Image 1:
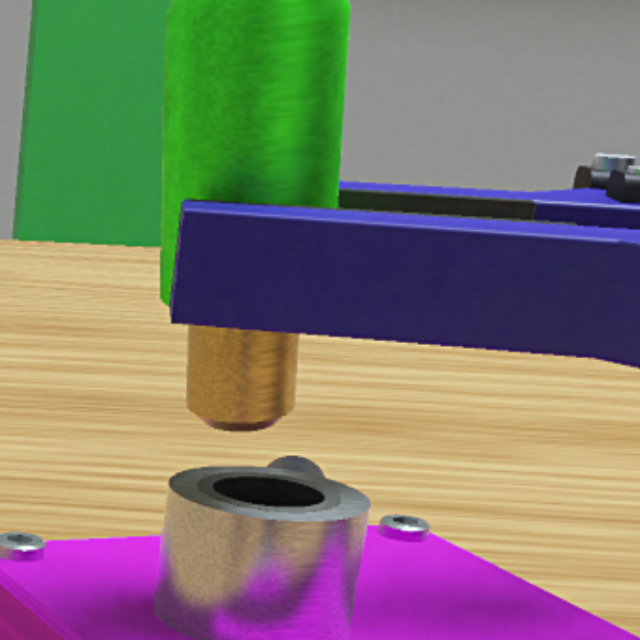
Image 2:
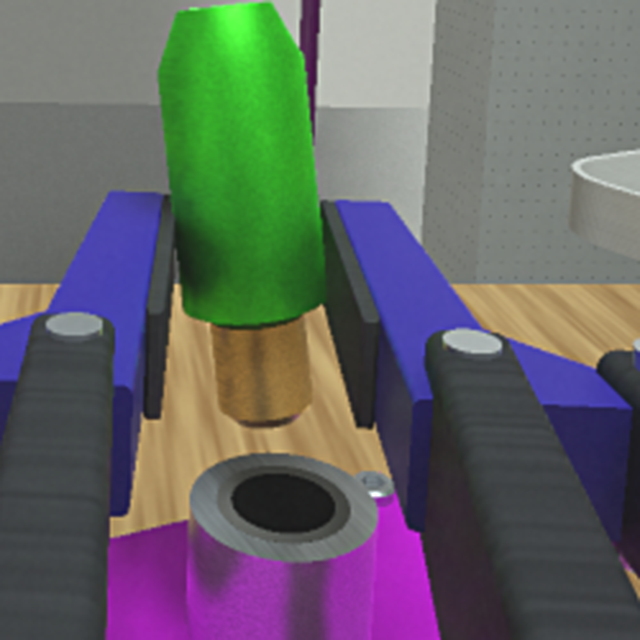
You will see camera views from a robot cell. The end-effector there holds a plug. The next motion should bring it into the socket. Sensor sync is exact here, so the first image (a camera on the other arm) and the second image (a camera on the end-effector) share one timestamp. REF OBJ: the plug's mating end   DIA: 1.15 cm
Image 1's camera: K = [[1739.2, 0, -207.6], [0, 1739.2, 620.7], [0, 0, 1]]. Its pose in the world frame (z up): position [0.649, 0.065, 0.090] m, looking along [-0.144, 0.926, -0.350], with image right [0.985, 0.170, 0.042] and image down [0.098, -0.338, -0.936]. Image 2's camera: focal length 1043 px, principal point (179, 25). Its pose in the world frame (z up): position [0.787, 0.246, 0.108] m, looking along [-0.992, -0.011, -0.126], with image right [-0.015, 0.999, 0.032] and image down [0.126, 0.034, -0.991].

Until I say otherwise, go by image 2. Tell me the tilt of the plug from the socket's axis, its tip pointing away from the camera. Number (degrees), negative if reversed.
-5
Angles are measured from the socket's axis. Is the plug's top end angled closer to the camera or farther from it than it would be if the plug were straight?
It's angled farther from the camera.
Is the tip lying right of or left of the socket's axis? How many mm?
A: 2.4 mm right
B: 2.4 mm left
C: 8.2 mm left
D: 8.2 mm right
B
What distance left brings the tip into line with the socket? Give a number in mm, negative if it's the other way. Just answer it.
-2.4
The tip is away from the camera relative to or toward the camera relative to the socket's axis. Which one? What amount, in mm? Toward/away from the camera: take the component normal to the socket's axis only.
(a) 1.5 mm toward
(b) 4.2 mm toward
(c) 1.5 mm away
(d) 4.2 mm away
d
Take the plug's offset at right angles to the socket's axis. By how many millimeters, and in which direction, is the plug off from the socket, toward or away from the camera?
4.2 mm away from the camera
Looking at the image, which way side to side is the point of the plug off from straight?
Right
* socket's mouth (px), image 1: (268, 491)
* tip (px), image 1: (239, 418)
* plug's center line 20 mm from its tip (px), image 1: (247, 237)
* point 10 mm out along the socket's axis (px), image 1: (280, 404)
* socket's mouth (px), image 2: (283, 502)
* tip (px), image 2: (267, 414)
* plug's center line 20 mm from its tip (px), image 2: (249, 251)
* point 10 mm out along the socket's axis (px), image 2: (286, 422)
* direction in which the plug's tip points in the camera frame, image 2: [0.11, 0.99, 0.03]
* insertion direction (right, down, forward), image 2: [-0.03, 0.99, 0.13]
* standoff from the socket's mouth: 8.5 mm
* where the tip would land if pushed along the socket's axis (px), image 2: (264, 480)
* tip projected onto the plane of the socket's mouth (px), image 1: (229, 493)
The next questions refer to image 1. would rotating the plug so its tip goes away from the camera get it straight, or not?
no
